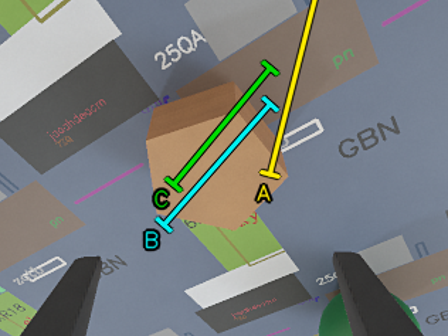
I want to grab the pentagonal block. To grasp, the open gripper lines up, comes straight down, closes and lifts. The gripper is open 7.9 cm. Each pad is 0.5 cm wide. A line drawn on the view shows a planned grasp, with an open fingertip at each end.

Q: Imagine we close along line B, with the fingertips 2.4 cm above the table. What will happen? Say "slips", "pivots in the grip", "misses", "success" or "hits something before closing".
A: success
